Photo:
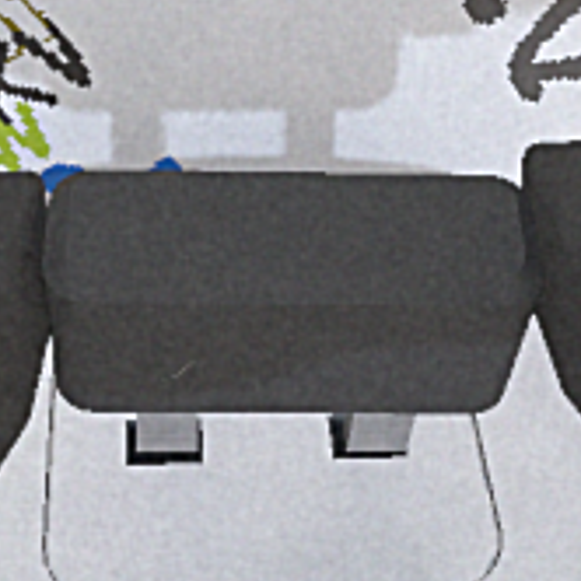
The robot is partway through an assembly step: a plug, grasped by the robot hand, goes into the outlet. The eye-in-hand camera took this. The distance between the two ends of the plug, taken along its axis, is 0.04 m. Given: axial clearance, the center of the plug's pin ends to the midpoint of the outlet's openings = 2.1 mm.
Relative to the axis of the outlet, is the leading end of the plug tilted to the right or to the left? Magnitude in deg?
1° left
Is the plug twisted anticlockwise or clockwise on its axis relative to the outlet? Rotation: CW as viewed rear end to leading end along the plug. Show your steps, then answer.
Across its leading end, its midline runs from [137, 435] to [403, 436]
Matched to the outlet, that would run from [137, 441] to [403, 431]
So it's rolled about 2° clockwise
Final answer: Clockwise
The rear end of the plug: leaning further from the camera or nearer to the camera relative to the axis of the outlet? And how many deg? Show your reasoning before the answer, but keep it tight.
If it were straight, the plug would be seen about 36° from end-on
It's seen about 27° from end-on
Its rear end leans 36 - 27 = 9° nearer to the camera, so its leading end points further from the camera
Final answer: 9° nearer
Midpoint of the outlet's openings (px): [266, 438]
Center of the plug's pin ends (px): [271, 436]
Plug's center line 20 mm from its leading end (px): [282, 340]
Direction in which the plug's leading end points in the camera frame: [-0.05, 0.66, 0.75]
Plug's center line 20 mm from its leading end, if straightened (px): [282, 310]
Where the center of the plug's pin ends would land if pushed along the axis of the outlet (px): [270, 448]
